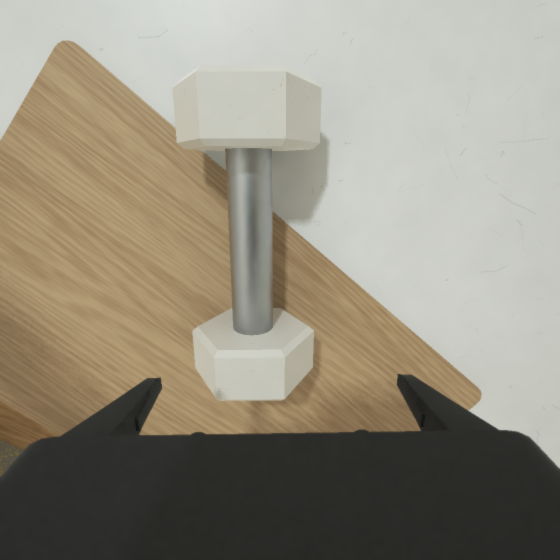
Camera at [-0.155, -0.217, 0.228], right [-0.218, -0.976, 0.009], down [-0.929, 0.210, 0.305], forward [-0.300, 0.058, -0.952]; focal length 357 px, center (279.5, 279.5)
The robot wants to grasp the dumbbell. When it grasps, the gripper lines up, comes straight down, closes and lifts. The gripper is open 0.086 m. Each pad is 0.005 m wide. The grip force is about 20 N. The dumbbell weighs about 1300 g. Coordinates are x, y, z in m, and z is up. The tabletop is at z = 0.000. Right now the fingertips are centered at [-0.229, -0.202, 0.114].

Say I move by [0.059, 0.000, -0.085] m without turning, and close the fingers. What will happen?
It swings in the fingers, since they grip too far from its center of mass.

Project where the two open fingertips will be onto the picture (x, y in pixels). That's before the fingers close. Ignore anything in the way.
[174, 199] and [332, 197]

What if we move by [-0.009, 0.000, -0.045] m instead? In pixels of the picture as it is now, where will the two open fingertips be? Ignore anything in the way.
[195, 345] and [370, 343]

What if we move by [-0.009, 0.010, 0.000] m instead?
[143, 408] and [372, 404]

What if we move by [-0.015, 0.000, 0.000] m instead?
[174, 416] and [401, 413]

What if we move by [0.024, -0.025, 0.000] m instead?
[210, 308] and [461, 305]
